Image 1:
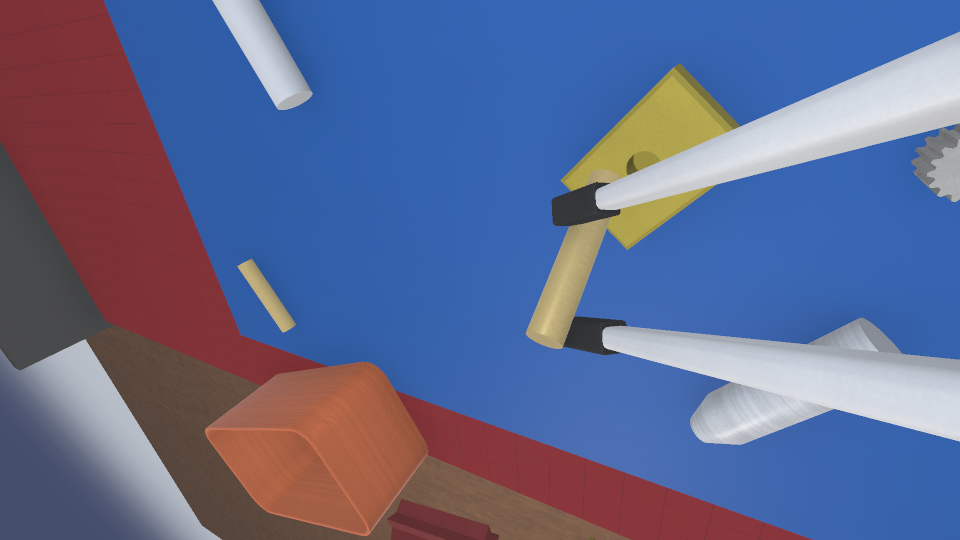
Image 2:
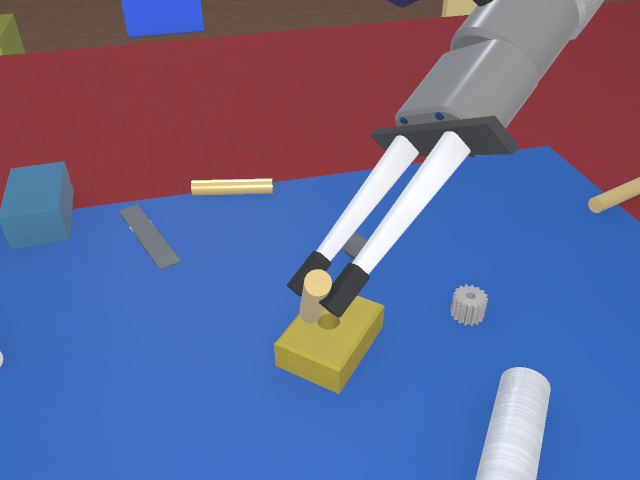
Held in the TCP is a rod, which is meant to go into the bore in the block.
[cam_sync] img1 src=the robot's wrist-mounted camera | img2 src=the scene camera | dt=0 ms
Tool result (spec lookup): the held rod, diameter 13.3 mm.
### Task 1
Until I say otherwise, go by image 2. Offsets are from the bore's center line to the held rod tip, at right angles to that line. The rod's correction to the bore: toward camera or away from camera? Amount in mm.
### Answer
Away from camera, 5 mm.
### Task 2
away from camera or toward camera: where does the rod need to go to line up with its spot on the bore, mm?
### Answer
away from camera, 5 mm
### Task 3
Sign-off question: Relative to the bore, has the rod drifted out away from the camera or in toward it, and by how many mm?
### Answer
In toward the camera, 5 mm
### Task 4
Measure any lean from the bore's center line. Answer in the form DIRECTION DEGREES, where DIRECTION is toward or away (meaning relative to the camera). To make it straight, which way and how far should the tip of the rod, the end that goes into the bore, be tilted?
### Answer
toward 34
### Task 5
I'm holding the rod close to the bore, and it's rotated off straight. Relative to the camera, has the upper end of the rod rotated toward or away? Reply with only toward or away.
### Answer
toward
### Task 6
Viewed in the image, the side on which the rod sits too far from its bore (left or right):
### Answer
Left
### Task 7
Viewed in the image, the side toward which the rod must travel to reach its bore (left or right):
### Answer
Right
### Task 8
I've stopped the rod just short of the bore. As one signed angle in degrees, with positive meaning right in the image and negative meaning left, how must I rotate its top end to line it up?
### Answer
-4°
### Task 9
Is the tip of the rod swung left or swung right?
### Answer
It's swung left.
